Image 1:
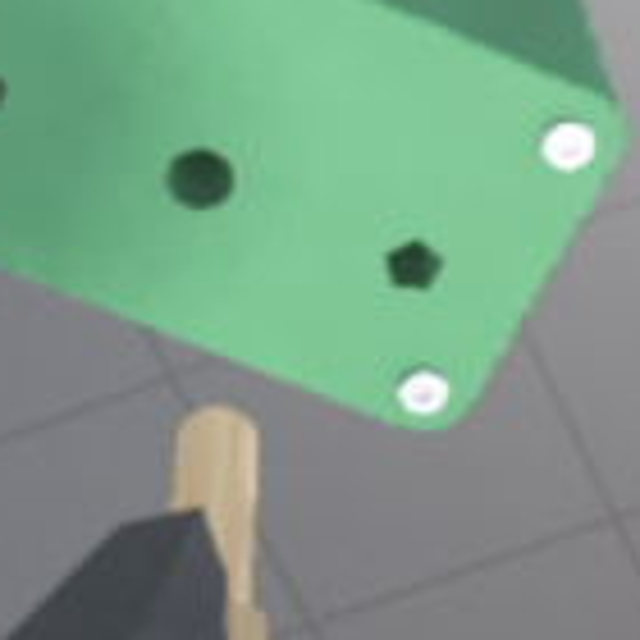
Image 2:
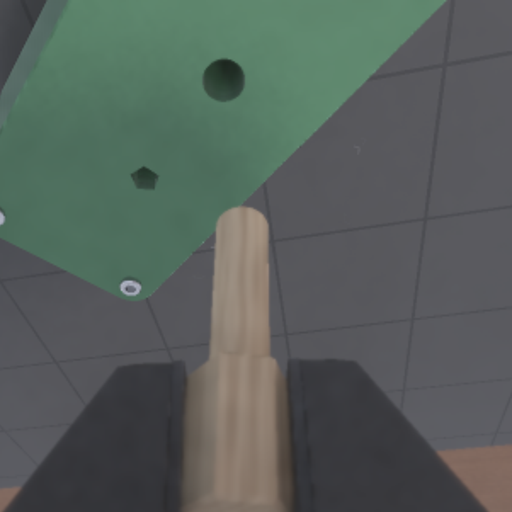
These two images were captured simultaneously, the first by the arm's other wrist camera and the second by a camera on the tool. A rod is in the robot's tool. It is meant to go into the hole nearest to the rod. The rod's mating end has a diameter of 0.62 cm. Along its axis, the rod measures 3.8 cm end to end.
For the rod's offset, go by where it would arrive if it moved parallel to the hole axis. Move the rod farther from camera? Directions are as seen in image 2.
Yes

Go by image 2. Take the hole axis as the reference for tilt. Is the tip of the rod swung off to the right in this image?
Yes.

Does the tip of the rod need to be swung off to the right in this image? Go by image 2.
No.

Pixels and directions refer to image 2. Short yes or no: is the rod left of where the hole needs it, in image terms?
No

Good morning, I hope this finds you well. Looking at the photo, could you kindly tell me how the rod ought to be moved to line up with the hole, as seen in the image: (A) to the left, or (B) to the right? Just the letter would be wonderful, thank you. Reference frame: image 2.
A

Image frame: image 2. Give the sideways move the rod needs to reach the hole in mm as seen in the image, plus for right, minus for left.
-2 mm
